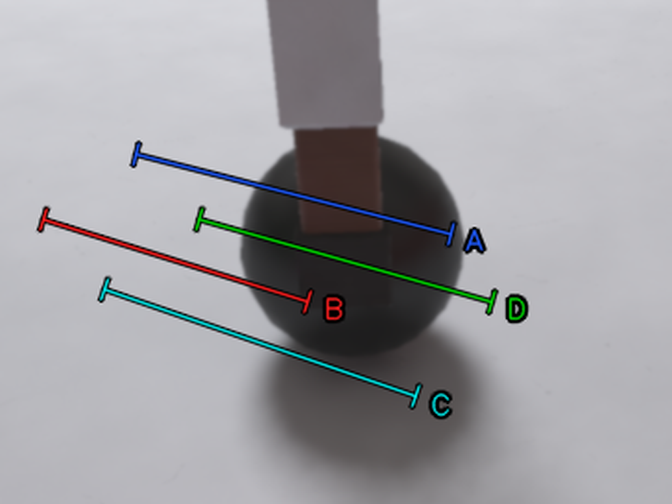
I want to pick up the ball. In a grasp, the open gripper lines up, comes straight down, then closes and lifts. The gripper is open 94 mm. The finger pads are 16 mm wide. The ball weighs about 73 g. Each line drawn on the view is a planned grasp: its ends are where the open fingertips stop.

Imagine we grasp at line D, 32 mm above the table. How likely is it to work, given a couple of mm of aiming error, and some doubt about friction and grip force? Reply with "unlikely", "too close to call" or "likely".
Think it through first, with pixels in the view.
Open fingertips: [199, 219] and [491, 301]
Way in: clear.
The fingers overlap it by 29 mm from their tips.
Width at the pads: 60 mm
Once gripped, the pads press on it about 10° from head-on.
Weight: about 73 g
Center of mass: [352, 245], 10 mm horizontally from the middle of where it's gripped
The pads can hold that.
Answer: likely
